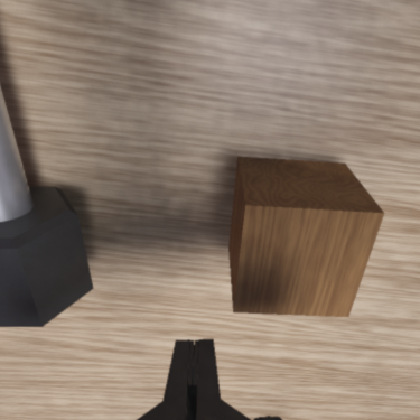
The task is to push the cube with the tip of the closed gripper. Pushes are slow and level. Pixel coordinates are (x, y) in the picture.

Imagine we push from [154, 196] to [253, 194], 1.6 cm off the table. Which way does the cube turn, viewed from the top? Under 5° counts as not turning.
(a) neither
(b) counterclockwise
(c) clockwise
c

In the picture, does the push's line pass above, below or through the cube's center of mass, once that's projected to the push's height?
Above it

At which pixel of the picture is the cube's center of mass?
[291, 234]

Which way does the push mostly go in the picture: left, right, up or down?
right
